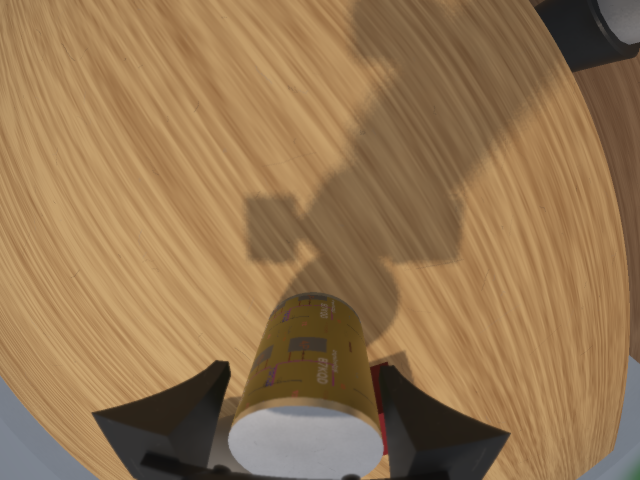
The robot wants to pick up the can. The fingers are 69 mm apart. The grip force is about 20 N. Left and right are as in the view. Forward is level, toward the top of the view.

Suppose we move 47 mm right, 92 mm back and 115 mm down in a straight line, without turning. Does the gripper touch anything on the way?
Yes
